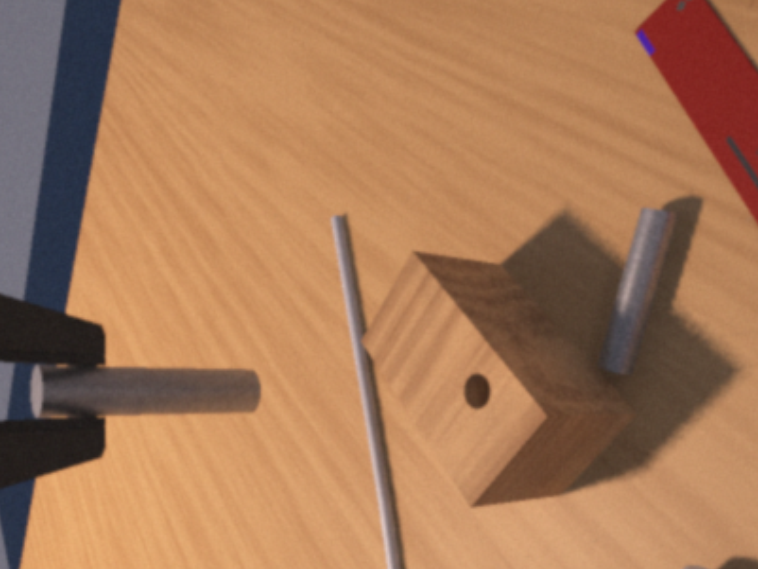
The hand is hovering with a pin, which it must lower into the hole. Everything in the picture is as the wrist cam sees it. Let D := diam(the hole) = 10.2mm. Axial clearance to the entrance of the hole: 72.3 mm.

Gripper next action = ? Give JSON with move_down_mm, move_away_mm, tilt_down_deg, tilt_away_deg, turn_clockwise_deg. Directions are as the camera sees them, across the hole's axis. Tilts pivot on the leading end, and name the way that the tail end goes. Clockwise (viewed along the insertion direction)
{"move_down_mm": 0.0, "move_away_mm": 0.1, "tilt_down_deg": 0, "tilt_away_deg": 0, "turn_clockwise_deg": 0}
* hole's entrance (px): (476, 391)
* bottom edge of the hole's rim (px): (476, 409)
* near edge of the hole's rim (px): (490, 391)
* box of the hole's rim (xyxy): [463, 373, 490, 409]
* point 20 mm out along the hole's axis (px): (424, 391)
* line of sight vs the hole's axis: 43°
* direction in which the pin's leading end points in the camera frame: [0.83, 0.00, 0.56]
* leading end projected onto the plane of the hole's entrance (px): (477, 391)
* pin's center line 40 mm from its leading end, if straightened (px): (64, 391)
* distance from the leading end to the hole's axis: 0.0001 m
